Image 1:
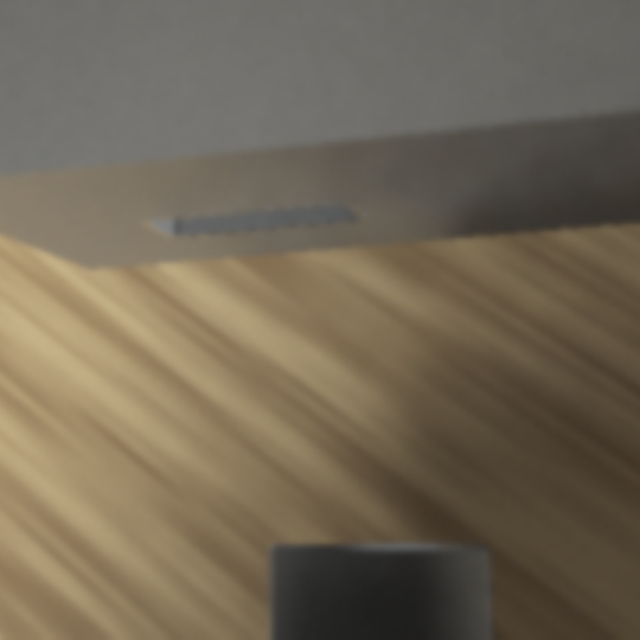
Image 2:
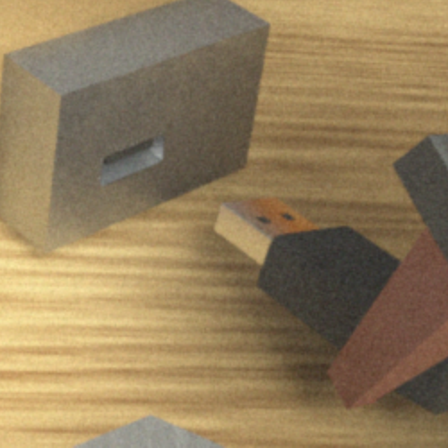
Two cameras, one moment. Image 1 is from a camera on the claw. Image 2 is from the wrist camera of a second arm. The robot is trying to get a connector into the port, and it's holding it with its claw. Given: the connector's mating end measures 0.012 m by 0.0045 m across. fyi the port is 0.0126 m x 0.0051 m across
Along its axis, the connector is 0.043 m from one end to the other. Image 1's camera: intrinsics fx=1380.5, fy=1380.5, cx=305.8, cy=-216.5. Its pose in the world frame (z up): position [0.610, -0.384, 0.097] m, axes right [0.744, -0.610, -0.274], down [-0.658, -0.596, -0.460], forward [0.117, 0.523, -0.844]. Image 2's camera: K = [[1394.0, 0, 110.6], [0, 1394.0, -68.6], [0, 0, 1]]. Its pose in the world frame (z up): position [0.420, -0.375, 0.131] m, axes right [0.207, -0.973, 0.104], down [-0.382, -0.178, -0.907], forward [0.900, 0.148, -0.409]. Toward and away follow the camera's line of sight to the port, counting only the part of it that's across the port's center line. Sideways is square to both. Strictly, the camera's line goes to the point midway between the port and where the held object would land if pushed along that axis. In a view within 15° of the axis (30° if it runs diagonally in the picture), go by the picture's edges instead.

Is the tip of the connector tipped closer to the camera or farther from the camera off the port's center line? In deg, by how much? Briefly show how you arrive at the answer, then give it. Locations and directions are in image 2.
Tip at x=244, y=212
20 mm back along its center line: x=344, y=284
If it were straight, that would be at x=346, y=286
The difference has a component of 2.9 px closer to the camera
At about 3.34 px/mm, that's 2.9 / 3.34 = 0.9 mm
Its back end leans asin(0.9 / 20) = 3° that way, so its tip points farther from the camera
Answer: Farther, 3 degrees
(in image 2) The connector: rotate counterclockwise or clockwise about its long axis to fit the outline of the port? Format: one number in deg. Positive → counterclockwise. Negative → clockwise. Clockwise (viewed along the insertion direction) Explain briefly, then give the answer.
Across its tip, its midline runs from x=239, y=226 to x=248, y=199
Matched to the port, that would run from x=242, y=225 to x=246, y=199
So it's rolled about 15° clockwise
Answer: +15
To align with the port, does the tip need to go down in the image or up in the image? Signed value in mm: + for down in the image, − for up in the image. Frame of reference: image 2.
+3.4
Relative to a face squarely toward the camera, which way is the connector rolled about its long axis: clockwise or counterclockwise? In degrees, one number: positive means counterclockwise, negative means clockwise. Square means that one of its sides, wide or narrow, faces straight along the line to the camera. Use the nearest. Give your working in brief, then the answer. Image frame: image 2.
Across its tip, its midline runs from x=239, y=226 to x=248, y=199
Square to the camera, that would run from x=235, y=225 to x=252, y=200
So it's rolled about 27° counterclockwise
Answer: +27
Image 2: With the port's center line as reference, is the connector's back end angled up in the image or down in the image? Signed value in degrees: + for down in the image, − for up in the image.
0
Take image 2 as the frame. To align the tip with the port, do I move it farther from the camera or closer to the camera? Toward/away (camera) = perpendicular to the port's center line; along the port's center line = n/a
Closer
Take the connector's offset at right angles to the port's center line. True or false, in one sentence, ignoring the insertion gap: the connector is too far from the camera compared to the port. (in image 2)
True, it is too far from the camera.
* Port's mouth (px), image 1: x=254, y=220
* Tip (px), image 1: x=378, y=545
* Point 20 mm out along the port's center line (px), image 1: x=259, y=594
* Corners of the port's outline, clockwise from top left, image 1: x=144, y=221, x=342, y=203, x=363, y=219, x=174, y=236
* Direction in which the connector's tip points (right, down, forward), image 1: [0.01, -0.86, 0.50]
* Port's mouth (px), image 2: x=133, y=159
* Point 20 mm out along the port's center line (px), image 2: x=224, y=227
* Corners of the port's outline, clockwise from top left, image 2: x=103, y=157, x=165, y=133, x=161, y=161, x=99, y=186
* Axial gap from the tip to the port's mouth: 17.8 mm
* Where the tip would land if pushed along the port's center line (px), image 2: x=163, y=154
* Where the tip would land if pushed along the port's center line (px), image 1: x=362, y=215
